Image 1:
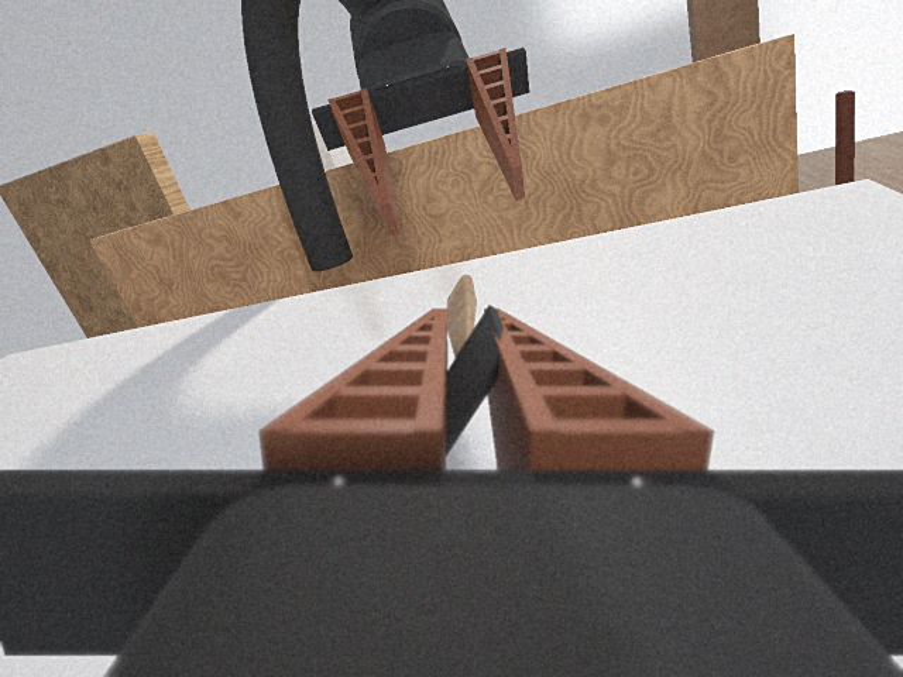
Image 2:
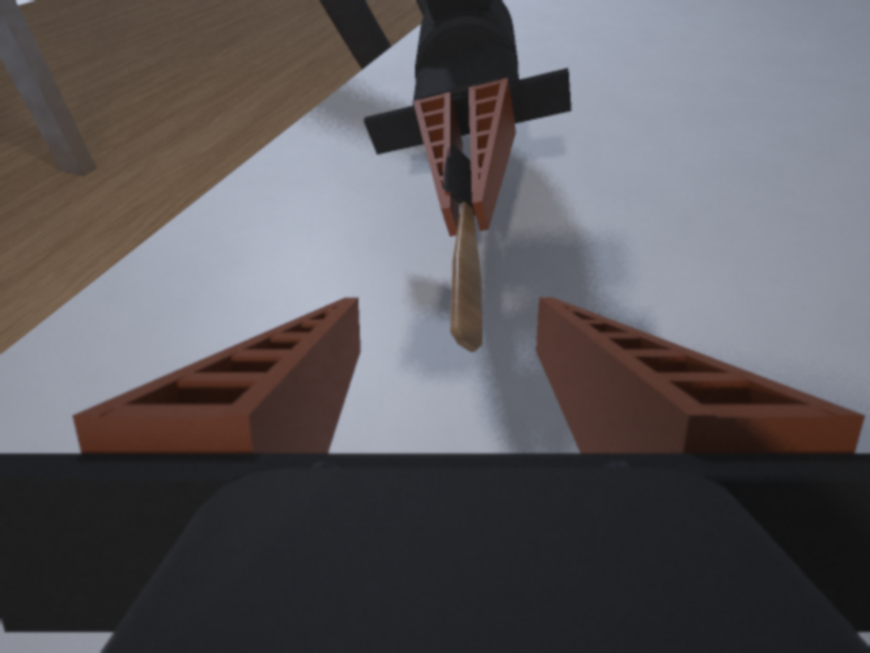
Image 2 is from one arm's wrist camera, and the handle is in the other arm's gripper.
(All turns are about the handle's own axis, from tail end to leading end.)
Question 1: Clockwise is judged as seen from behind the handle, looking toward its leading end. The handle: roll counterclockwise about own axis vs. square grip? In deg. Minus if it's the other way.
-31
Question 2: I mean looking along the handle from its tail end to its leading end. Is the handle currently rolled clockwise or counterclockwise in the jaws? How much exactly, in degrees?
Clockwise, 31 deg
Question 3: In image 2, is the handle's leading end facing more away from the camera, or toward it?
Toward
